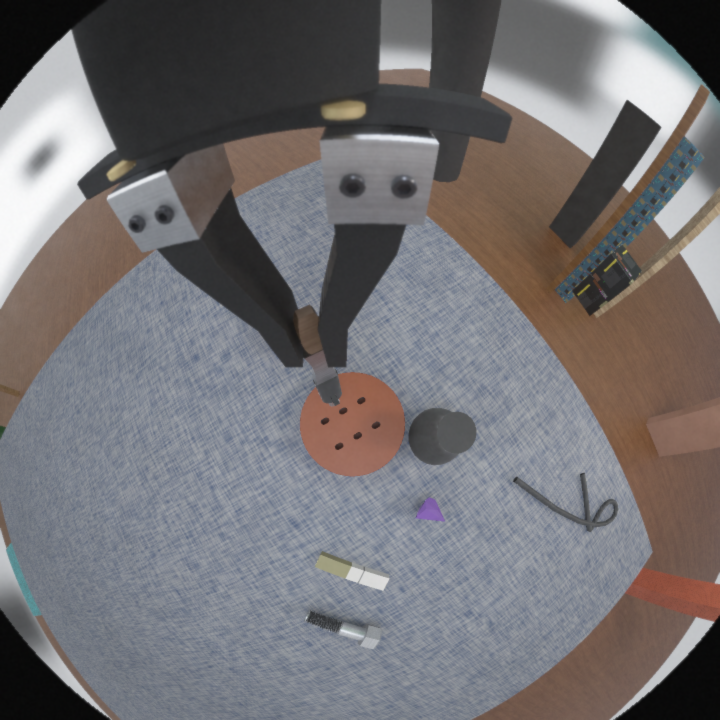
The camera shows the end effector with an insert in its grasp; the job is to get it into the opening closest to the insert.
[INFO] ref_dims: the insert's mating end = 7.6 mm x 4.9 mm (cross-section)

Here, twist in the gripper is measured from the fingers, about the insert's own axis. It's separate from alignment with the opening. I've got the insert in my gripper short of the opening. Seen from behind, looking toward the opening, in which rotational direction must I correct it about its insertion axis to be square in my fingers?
Clockwise
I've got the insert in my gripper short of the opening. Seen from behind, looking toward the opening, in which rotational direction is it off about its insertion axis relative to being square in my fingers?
Counter-clockwise
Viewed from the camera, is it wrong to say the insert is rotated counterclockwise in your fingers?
No
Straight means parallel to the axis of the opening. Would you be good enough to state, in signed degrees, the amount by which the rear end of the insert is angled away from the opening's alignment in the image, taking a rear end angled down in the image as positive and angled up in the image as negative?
-7°
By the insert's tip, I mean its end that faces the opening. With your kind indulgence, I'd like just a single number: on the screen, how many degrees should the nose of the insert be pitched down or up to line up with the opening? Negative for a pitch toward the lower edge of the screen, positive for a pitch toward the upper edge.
+7°
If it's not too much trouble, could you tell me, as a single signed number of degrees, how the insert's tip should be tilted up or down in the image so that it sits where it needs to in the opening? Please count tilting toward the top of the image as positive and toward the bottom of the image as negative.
+7°
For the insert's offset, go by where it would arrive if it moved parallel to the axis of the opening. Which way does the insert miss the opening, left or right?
left
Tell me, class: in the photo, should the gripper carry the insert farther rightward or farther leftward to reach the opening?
It should carry it farther rightward.
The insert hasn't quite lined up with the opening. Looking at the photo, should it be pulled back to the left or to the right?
It should be pulled back to the right.
